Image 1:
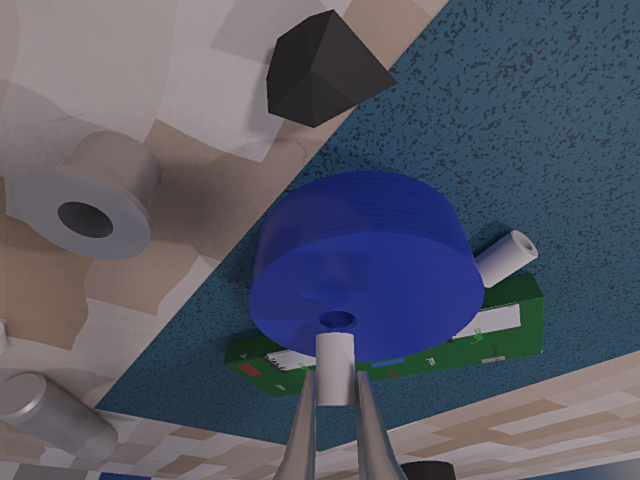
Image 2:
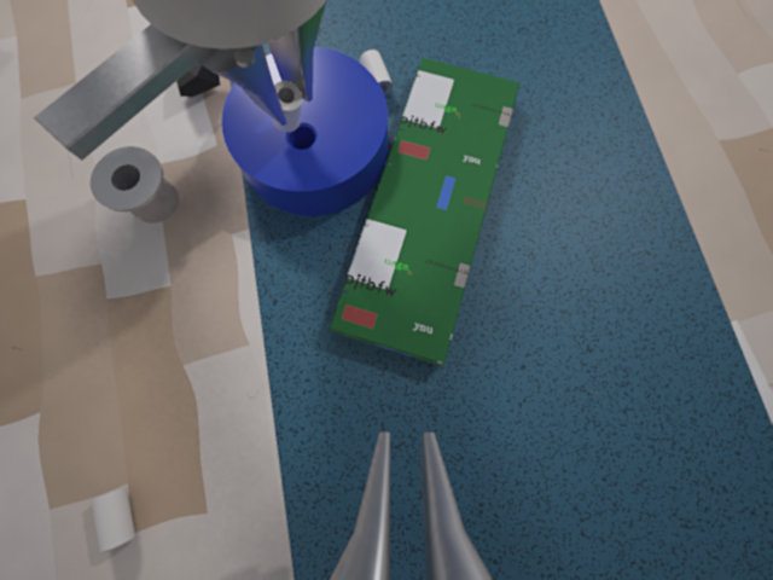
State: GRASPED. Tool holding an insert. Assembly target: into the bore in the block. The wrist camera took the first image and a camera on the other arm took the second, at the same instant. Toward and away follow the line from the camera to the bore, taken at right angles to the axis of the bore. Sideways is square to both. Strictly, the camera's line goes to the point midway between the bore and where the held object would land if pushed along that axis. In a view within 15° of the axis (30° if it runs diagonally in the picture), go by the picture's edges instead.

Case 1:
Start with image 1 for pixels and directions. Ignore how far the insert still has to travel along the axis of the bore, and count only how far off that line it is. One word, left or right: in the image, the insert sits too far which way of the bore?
left

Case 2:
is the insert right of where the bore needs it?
no

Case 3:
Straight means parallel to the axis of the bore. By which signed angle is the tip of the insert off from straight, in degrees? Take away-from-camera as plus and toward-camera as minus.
-19°

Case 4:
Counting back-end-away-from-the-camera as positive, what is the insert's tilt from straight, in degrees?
19 degrees

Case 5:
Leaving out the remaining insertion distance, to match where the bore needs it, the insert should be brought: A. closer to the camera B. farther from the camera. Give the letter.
B
